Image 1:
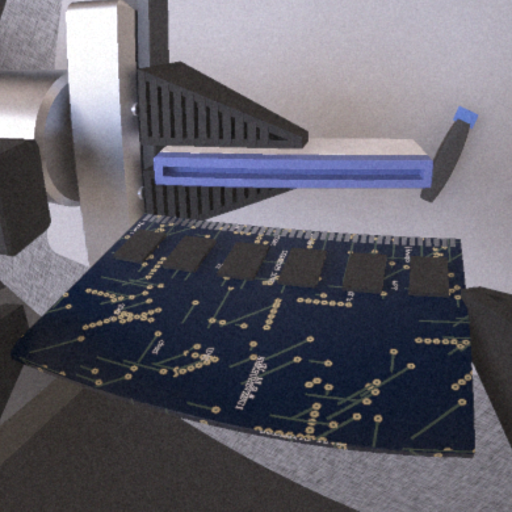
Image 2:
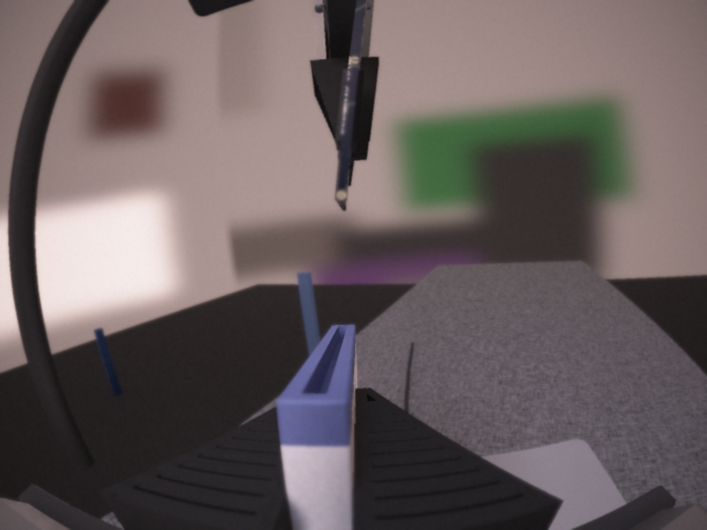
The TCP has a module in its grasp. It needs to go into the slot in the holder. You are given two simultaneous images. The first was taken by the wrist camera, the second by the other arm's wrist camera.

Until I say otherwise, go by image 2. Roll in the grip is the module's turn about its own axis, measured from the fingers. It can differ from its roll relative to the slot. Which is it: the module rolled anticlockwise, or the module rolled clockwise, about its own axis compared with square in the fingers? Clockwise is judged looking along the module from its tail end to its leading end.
anticlockwise

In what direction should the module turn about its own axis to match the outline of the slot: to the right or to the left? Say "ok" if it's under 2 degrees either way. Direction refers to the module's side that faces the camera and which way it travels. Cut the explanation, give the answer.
left

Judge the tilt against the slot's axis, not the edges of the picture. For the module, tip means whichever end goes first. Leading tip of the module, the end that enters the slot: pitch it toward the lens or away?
Toward the lens

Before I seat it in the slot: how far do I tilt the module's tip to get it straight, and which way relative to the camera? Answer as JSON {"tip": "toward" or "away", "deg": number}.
{"tip": "toward", "deg": 13}

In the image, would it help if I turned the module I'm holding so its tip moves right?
Yes

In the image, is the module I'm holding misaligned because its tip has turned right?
No
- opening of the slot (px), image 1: (293, 174)
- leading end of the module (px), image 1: (291, 231)
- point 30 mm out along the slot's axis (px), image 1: (291, 208)
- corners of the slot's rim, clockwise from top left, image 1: (162, 166), (424, 169), (423, 179), (163, 176)
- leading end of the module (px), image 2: (343, 208)
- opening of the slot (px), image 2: (335, 343)
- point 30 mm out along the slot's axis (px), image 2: (331, 234)
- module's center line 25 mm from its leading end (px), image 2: (351, 122)
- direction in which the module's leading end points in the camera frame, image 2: [-0.09, 0.98, 0.15]
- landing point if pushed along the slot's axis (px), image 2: (347, 343)
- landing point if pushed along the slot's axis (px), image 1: (293, 184)

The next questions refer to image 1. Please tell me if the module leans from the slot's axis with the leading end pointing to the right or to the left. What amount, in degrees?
right, 12 degrees
